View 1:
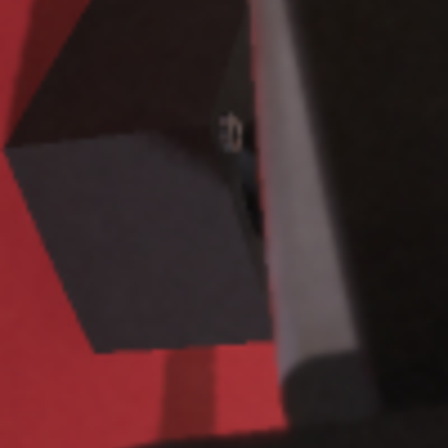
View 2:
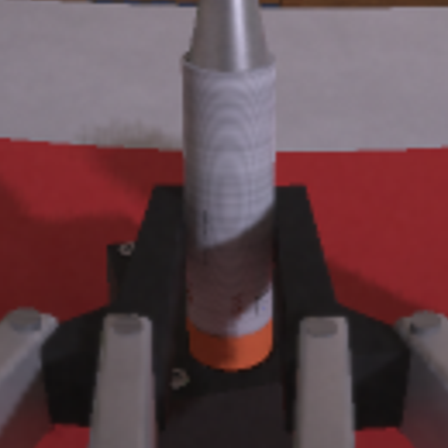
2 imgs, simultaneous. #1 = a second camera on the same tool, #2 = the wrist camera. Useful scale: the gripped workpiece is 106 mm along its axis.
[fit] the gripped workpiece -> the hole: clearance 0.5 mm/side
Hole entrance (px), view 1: (257, 178)
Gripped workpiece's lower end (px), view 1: (269, 184)
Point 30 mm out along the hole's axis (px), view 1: (439, 158)
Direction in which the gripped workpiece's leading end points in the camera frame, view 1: [-0.99, 0.16, 0.02]
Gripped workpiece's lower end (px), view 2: (230, 348)
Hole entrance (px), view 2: (232, 344)
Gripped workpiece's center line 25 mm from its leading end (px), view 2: (229, 258)
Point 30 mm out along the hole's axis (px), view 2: (236, 240)
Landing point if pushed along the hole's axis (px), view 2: (229, 358)
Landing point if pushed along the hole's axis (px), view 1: (250, 186)
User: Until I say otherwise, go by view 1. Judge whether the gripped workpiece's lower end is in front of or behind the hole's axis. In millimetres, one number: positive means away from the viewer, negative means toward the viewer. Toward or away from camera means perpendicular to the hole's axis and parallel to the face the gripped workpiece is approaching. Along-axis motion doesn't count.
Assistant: -4.9
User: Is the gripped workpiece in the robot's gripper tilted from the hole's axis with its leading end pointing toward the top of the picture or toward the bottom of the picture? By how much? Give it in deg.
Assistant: 3° down
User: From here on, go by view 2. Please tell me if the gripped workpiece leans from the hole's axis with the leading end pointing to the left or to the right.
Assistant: Right
